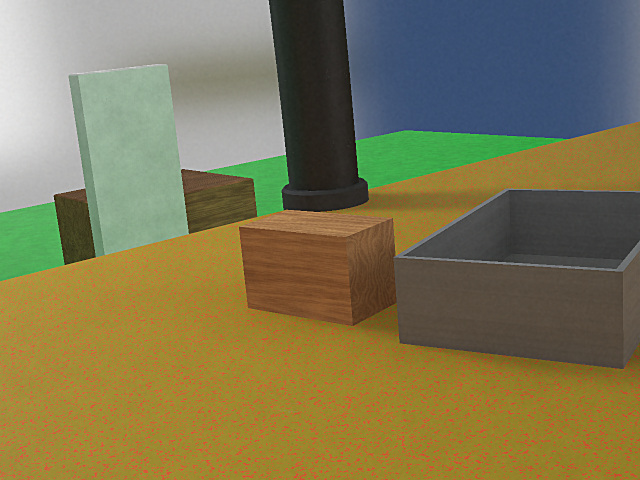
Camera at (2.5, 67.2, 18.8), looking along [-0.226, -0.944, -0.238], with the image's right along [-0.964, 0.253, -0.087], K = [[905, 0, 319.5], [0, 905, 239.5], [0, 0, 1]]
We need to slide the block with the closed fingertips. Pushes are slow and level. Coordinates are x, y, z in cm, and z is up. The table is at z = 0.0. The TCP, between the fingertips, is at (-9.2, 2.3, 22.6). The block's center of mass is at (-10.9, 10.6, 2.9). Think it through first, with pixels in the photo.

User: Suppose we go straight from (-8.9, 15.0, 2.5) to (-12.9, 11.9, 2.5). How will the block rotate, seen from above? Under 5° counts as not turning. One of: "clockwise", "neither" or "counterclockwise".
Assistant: Center of mass: (318, 264)
Path: (306, 291) to (354, 269)
Looking along the push, its line passes 2.3 cm right of the center of mass.
Pushing on the right turns it counterclockwise.
Answer: counterclockwise
